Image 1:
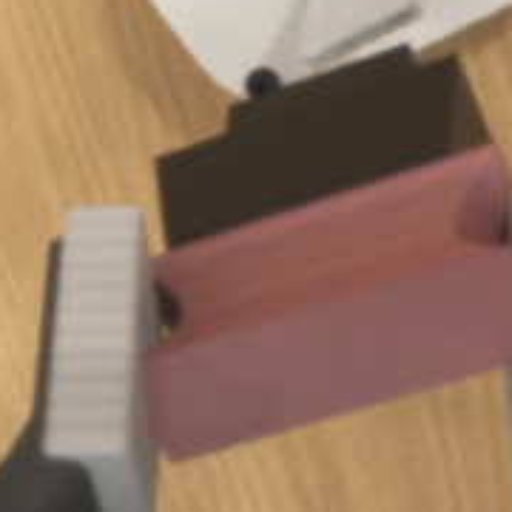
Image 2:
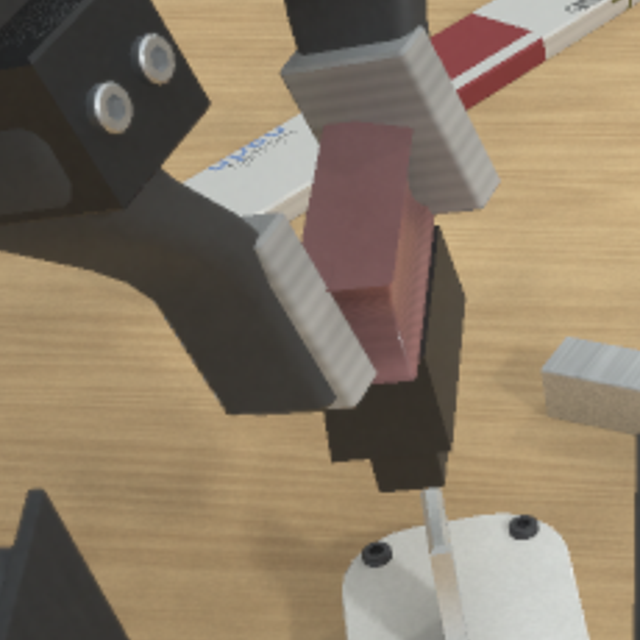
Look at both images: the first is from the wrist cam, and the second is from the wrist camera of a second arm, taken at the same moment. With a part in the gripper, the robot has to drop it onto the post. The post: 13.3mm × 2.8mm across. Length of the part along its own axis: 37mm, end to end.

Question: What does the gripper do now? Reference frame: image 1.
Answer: Swing the part's tail end 5.2° left, pivoting on its leading end. Turn it 10.3° counterclockwise, as seen from its tail end. Shift the part 1.5 mm right and 1.8 mm toward the camera. Then push it straight on.

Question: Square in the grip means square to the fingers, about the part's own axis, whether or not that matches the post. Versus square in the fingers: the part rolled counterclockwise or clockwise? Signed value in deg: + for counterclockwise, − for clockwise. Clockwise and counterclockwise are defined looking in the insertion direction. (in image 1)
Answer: +20.6

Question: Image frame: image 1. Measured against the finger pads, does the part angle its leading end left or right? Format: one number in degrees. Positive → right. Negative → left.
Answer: +1.4
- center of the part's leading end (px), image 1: (332, 106)
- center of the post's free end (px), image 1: (359, 37)
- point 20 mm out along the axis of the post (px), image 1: (342, 146)
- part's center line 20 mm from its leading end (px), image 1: (332, 229)
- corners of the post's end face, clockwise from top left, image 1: (306, 58), (407, 6), (414, 17), (314, 68)
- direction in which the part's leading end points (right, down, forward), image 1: [0.01, -0.62, 0.79]
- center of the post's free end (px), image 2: (434, 516)
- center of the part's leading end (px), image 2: (417, 440)
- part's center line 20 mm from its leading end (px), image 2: (386, 317)
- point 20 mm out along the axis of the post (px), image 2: (411, 390)
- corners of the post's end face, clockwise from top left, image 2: (424, 489), (435, 487), (444, 545), (433, 547)
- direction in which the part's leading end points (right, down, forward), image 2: [0.11, 0.76, 0.64]
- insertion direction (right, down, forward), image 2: [0.08, 0.81, 0.58]
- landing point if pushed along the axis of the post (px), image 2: (429, 506)
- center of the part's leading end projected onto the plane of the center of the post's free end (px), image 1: (342, 50)

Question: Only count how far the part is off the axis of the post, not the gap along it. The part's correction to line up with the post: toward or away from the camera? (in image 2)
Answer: Toward

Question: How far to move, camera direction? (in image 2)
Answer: 2.3 mm toward the camera.
